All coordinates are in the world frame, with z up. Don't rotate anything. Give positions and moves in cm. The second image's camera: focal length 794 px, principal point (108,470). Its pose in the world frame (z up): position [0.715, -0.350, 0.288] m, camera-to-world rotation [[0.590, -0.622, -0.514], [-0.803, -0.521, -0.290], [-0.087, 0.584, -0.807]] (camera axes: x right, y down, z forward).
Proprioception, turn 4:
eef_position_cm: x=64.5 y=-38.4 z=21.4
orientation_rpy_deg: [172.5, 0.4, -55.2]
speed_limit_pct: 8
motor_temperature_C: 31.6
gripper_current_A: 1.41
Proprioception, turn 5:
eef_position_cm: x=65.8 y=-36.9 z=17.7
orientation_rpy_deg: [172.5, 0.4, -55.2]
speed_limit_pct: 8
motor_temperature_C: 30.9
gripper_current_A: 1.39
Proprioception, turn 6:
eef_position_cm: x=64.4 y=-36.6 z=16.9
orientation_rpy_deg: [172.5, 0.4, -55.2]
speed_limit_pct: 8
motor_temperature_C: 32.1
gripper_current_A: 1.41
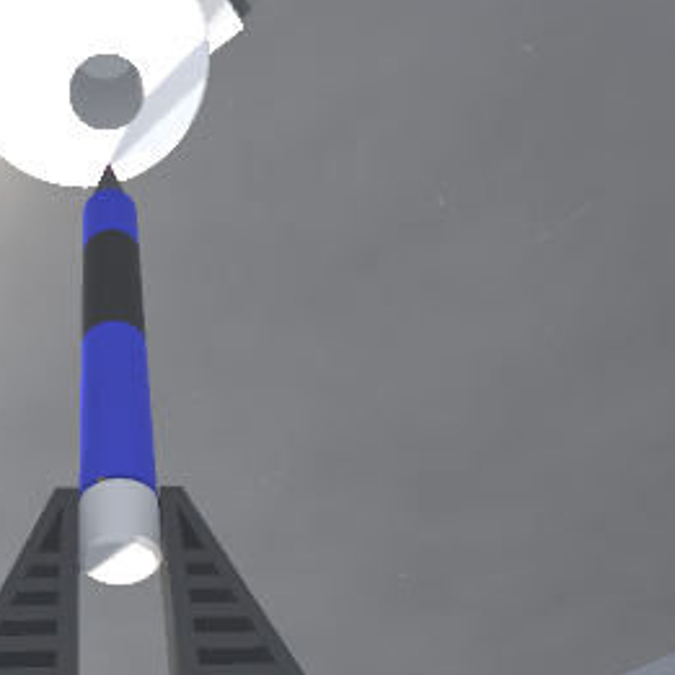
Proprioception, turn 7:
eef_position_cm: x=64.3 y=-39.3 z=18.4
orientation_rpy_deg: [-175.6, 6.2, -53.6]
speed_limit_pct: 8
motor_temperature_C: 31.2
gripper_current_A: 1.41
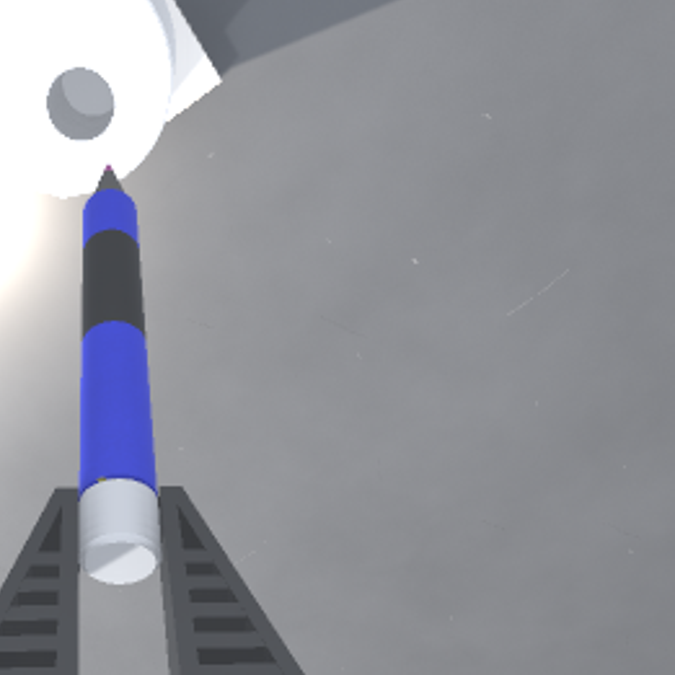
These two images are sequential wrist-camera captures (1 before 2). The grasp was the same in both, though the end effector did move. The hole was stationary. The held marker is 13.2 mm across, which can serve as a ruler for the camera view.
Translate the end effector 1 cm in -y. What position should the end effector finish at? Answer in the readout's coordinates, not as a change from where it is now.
x=64.3 y=-40.3 z=18.4
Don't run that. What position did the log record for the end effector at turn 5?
x=65.8 y=-36.9 z=17.7
